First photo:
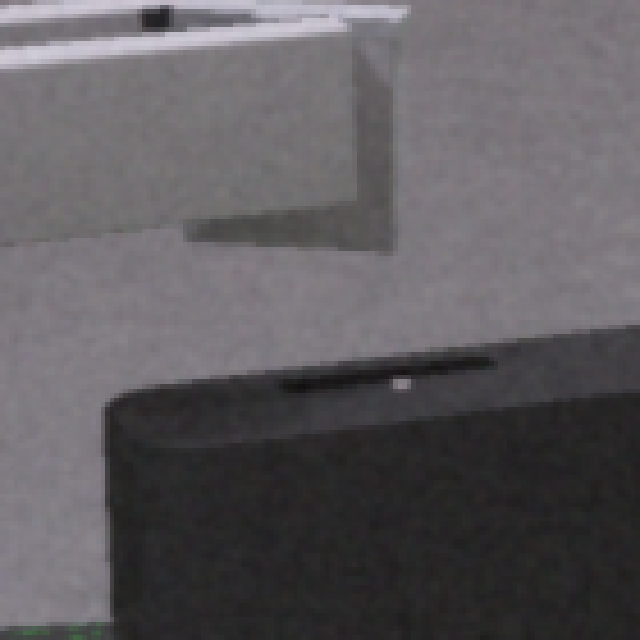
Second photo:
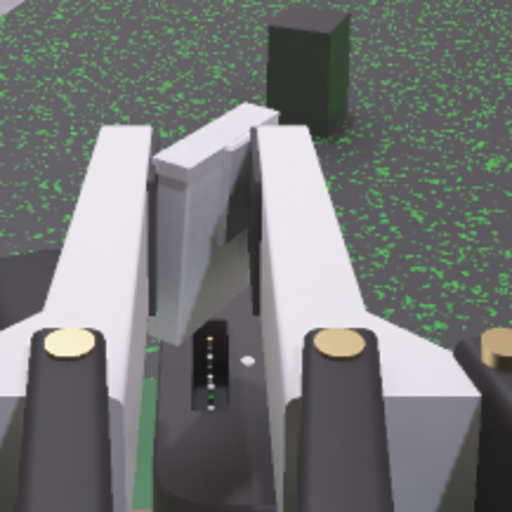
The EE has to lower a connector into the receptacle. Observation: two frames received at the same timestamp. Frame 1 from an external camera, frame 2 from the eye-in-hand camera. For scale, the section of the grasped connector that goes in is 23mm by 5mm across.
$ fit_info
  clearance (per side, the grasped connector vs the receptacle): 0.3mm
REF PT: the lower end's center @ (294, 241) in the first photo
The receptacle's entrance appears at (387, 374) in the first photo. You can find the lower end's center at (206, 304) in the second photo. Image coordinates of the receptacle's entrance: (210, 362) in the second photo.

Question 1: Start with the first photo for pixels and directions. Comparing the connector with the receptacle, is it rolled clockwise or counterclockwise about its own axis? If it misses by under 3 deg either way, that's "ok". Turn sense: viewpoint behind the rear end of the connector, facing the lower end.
Clockwise
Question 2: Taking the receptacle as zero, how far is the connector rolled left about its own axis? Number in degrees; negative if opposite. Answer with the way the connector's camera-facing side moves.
31
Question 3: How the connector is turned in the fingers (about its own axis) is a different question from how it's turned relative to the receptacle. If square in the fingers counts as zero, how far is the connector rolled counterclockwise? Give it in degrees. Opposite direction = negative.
-31
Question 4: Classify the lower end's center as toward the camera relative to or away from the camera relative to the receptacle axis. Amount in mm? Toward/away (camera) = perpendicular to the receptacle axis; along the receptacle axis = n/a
Toward, 1.8 mm
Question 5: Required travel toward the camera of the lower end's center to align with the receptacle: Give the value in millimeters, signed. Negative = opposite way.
-1.8
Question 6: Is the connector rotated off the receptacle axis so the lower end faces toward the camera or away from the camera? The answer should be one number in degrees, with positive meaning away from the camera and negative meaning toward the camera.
4
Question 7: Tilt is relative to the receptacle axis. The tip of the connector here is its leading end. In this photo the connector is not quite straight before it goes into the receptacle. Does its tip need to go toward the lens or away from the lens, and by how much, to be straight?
Toward the lens, 4°
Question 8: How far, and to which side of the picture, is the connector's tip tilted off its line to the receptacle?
2° to the left
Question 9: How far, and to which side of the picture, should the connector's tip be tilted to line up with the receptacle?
2° to the right
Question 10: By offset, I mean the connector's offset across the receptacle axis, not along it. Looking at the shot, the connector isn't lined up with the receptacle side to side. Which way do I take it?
Right
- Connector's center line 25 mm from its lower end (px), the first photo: (292, 14)
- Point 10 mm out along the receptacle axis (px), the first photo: (384, 283)
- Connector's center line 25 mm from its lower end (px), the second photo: (219, 138)
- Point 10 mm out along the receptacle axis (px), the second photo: (210, 303)
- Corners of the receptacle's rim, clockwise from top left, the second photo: (192, 319), (227, 319), (230, 412), (191, 412)
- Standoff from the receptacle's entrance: 15.7 mm
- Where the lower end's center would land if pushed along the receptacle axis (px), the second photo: (206, 402)
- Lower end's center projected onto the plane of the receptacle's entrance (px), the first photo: (299, 383)
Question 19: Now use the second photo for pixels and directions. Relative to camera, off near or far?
Near
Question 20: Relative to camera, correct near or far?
Far
